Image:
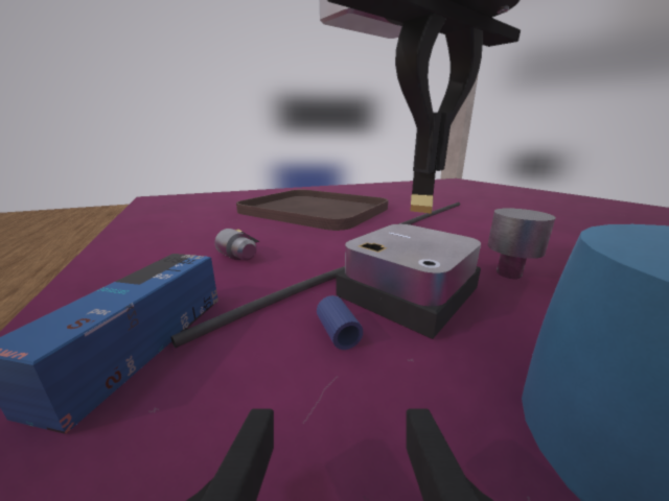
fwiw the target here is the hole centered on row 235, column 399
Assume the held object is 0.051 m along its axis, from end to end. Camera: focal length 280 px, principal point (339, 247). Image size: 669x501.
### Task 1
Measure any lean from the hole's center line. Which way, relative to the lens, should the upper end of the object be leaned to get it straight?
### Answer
Toward the lens
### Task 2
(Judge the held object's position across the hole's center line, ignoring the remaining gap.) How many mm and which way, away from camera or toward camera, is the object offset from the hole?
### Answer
5.2 mm toward the camera.
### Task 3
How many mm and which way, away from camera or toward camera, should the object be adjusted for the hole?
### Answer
5.2 mm away from the camera.
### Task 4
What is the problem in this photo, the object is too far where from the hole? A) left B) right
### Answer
B
